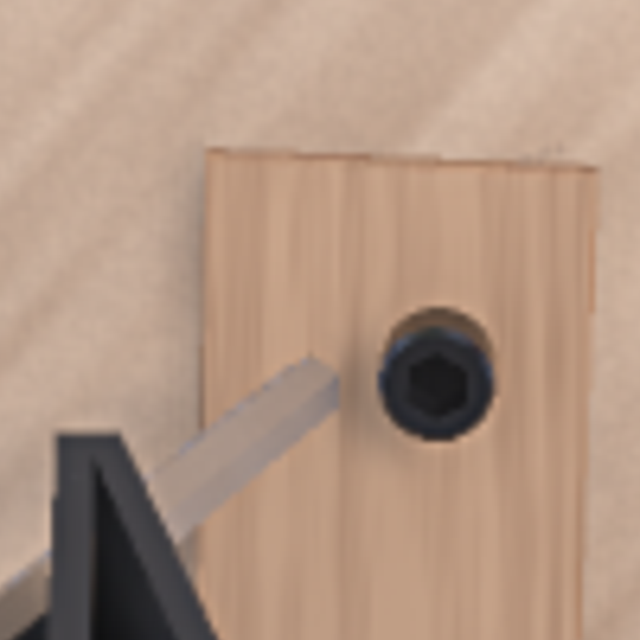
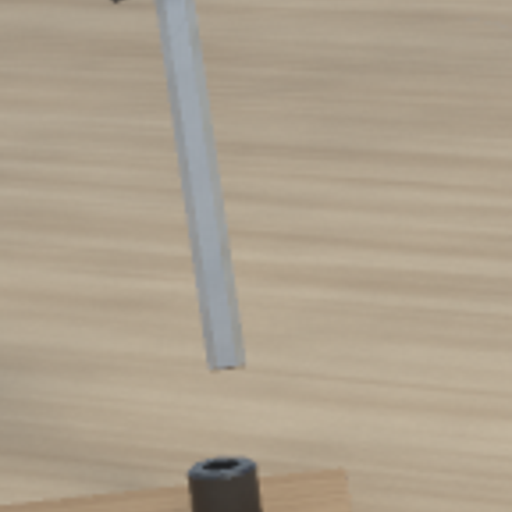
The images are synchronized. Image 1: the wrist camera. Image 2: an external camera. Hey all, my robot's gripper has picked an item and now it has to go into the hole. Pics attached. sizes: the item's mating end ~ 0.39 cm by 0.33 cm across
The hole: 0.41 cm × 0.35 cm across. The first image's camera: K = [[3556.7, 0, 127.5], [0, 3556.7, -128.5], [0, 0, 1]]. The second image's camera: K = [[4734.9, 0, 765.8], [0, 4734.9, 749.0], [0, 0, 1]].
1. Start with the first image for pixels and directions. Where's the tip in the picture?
(312, 386)
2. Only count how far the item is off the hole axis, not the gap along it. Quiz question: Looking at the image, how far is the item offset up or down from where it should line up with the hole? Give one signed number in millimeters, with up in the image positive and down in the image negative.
+2 mm
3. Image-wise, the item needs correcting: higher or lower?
Lower
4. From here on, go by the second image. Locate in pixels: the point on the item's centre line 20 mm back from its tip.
(198, 168)
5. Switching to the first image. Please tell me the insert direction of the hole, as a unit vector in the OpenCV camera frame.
[0.11, -0.11, 0.99]
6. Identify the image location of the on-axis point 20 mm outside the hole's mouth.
(426, 479)
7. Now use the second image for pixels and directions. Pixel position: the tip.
(227, 369)
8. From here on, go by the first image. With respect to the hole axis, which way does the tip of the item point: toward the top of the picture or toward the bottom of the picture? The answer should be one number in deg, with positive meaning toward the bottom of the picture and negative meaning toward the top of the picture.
-1
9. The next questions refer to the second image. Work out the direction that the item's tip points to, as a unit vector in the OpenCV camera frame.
[0.13, 0.99, 0.08]
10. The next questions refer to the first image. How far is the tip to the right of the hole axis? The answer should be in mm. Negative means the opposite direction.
-7
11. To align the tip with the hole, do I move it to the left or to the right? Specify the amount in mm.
7 mm right
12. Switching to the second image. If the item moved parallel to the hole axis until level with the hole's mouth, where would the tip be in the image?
(237, 444)
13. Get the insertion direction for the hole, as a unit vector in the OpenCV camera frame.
[0.08, 0.94, 0.34]
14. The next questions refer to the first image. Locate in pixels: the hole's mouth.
(436, 386)
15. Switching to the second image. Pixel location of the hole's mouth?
(221, 465)
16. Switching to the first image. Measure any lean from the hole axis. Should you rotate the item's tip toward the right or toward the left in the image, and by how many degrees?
Toward the left, 15°
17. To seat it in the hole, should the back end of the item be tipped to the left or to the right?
right
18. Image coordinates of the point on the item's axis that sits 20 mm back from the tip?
(190, 484)
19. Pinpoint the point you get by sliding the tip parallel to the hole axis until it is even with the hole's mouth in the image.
(320, 354)
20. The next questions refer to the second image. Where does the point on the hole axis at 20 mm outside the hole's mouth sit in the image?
(196, 268)
